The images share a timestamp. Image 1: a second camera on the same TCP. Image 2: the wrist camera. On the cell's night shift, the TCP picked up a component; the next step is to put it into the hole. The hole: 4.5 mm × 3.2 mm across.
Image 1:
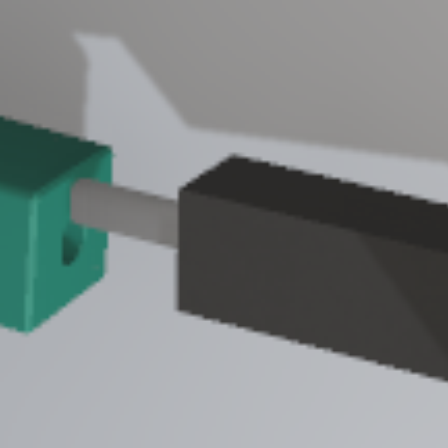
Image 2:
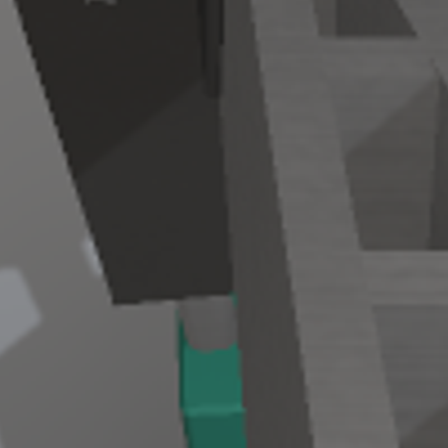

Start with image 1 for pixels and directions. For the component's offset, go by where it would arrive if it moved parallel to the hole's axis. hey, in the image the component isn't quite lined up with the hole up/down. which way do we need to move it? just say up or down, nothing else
down
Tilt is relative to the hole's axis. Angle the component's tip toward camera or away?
toward
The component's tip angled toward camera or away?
away
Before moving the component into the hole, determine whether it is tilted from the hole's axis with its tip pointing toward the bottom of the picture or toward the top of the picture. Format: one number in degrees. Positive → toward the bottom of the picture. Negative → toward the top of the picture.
+2
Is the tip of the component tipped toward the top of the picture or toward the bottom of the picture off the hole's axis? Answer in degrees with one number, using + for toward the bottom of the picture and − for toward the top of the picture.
+2
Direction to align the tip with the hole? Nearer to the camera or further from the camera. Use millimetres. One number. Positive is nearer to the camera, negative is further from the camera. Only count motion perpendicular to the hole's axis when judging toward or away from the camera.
-2.1
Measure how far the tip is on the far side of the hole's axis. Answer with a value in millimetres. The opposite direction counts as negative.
-2.1
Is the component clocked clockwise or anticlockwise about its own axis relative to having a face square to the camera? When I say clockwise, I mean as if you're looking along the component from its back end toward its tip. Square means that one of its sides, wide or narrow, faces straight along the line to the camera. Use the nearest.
Anticlockwise
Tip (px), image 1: (79, 200)
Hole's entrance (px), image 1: (73, 239)
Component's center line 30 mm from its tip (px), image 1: (414, 283)
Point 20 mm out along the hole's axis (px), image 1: (295, 303)
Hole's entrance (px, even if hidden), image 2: (265, 331)
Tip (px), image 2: (213, 333)
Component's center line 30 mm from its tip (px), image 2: (144, 88)
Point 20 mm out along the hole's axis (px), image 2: (244, 159)
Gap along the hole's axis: 0.4 mm
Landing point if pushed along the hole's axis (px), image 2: (213, 336)
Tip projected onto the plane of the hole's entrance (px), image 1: (74, 199)
